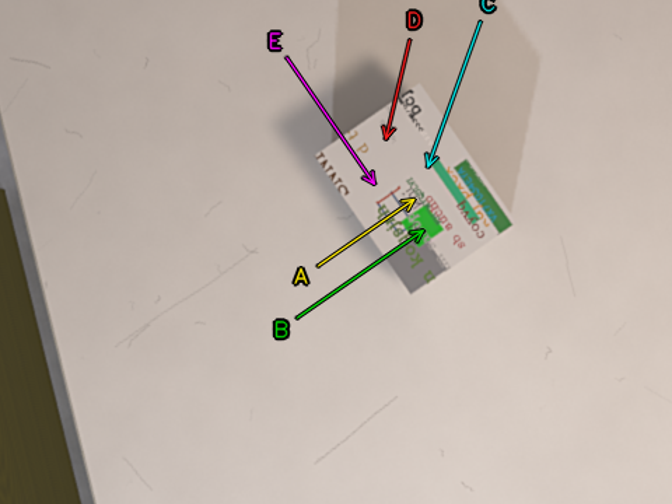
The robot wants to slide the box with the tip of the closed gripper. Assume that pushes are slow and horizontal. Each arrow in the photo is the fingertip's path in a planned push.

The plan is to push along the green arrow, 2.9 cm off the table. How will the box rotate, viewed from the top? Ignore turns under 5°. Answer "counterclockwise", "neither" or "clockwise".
counterclockwise
